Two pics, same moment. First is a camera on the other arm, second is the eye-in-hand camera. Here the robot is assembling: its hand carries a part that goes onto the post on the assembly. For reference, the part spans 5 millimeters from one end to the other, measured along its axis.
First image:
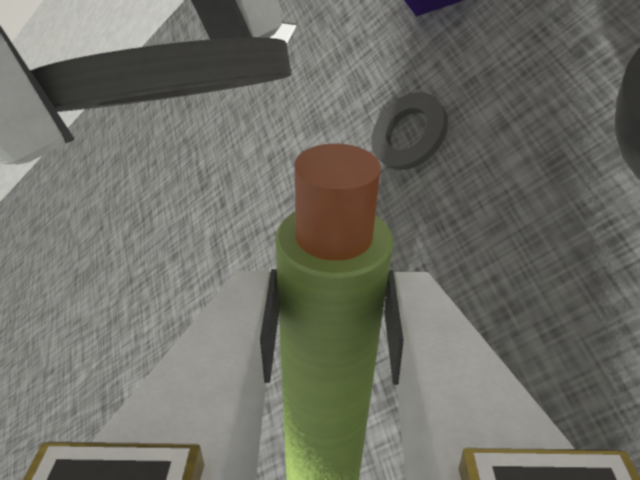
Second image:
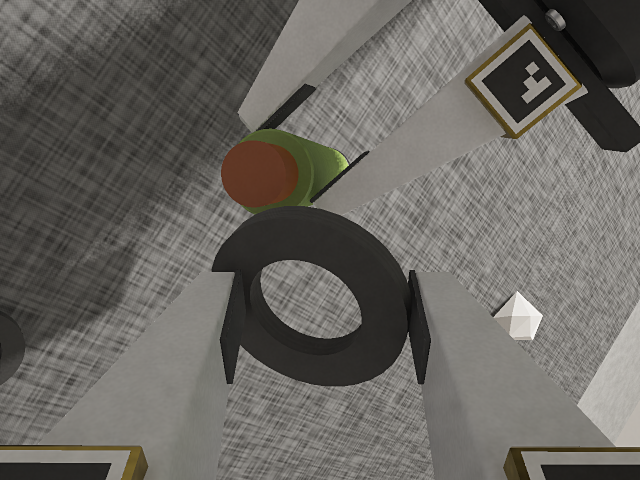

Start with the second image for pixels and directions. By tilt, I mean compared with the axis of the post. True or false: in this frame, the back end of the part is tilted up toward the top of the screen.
False
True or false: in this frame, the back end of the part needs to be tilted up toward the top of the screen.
True
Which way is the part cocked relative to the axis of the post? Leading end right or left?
Right
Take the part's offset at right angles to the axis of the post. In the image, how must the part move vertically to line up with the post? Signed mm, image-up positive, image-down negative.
+24.2 mm
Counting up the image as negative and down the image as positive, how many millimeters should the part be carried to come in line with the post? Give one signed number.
-24.2 mm
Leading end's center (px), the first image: [170, 94]
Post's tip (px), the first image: [337, 164]
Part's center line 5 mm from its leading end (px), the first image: [163, 62]
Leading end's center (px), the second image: [312, 294]
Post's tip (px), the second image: [253, 174]
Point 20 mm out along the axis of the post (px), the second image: [223, 174]
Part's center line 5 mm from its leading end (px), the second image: [304, 309]
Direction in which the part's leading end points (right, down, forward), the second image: [0.31, -0.50, 0.81]
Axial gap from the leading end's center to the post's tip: 9.7 mm
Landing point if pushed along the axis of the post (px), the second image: [319, 284]
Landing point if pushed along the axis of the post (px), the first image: [179, 146]
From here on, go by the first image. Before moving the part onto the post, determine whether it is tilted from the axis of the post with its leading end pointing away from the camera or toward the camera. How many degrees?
Toward, 25°
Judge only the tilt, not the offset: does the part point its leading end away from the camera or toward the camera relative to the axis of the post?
Toward
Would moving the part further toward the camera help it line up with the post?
Yes
